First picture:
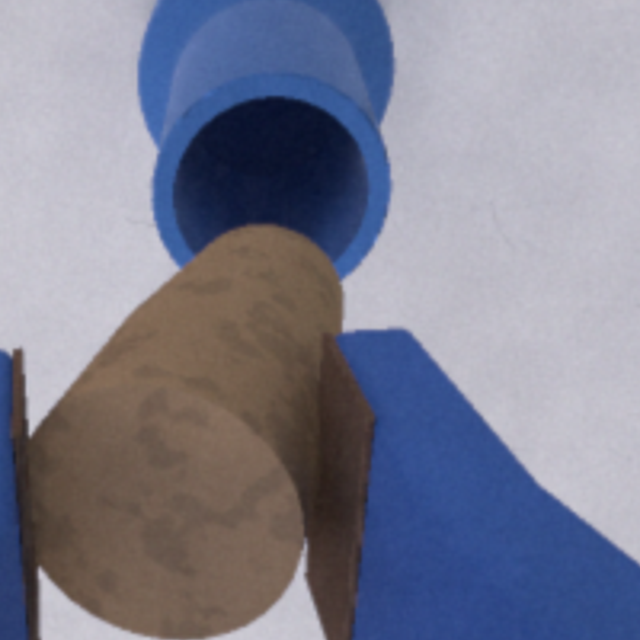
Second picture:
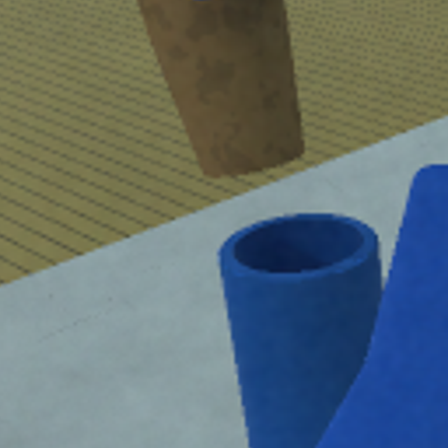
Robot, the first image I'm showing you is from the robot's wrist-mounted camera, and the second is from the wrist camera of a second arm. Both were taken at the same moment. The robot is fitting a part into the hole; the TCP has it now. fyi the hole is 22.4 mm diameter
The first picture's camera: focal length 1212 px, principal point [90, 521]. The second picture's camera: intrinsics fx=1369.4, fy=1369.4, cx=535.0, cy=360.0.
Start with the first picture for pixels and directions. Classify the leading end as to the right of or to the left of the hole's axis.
Left

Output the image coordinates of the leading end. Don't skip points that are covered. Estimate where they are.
[263, 302]

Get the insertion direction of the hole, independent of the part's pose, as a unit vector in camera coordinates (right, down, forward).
[0.11, -0.54, 0.84]

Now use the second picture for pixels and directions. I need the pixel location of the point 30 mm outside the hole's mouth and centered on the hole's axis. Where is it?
[275, 74]

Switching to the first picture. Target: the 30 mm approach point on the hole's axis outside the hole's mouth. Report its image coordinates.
[274, 296]

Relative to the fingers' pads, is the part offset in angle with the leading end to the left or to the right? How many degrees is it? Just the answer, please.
Right, 20.2 degrees

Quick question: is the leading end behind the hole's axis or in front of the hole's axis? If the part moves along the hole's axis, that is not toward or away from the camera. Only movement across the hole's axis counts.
Behind

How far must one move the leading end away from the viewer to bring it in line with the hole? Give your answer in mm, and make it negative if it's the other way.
-6.0

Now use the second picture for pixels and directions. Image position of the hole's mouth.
[298, 244]

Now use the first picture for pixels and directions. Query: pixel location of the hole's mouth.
[269, 196]

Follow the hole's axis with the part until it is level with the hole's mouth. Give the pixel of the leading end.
[262, 247]

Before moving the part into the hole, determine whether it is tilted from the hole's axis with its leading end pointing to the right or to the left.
Right

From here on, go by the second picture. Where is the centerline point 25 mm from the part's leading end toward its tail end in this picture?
[214, 8]

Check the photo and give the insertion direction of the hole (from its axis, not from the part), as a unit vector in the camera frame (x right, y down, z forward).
[0.04, 0.87, 0.49]

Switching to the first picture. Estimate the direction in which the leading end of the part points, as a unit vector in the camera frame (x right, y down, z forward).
[0.30, -0.52, 0.80]

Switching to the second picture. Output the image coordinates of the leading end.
[254, 162]

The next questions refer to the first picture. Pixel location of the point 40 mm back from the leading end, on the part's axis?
[169, 489]

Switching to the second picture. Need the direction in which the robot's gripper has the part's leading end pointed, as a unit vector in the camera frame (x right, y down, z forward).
[0.18, 0.92, 0.36]

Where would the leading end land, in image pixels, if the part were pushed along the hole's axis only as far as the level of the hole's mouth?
[267, 255]
